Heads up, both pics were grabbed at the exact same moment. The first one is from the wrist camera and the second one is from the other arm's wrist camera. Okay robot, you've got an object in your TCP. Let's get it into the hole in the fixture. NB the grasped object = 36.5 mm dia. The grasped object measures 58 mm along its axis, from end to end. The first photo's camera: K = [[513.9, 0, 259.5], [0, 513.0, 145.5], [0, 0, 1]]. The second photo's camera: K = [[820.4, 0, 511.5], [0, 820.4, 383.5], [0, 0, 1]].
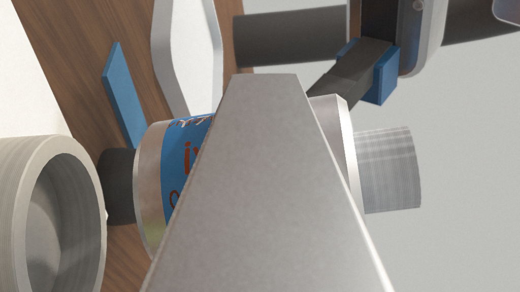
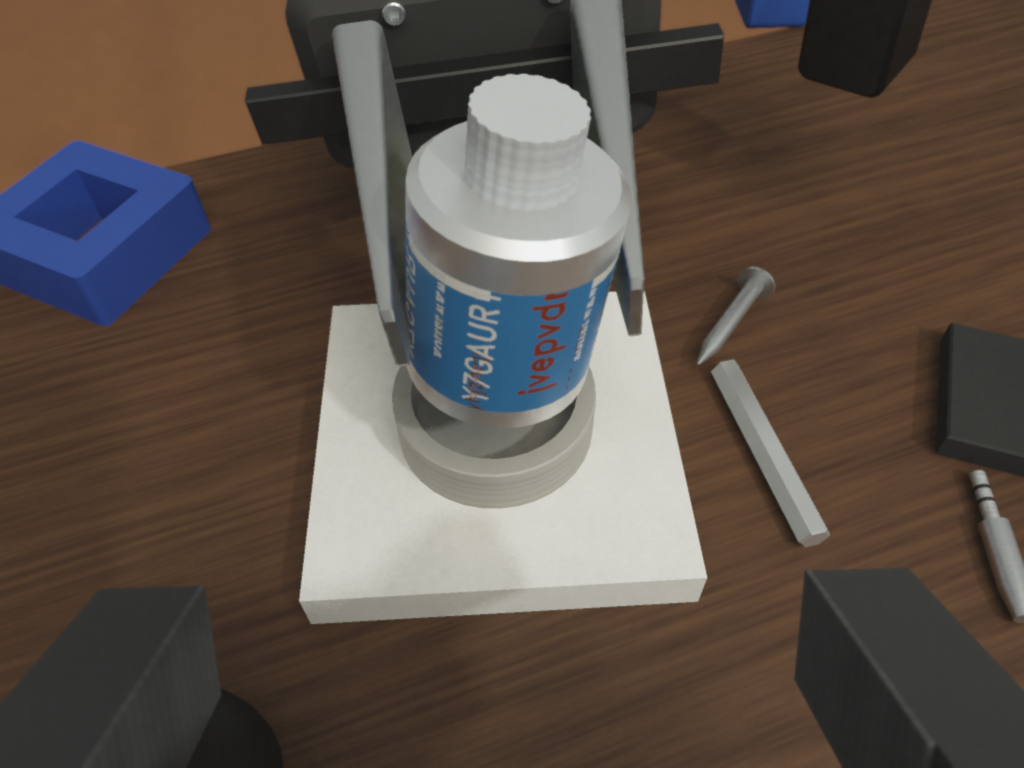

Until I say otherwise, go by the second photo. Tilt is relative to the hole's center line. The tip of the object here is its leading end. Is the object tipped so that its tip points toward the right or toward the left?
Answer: Its tip points toward the left.
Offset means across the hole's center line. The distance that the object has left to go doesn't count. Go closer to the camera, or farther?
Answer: Farther.
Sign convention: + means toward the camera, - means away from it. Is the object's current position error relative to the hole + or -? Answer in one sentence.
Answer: The error is +.
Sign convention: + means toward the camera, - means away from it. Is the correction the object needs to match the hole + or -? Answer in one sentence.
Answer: The correction is -.
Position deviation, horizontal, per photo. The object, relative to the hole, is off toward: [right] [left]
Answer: Right
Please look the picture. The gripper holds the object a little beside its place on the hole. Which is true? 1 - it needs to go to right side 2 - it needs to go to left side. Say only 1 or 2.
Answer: 2
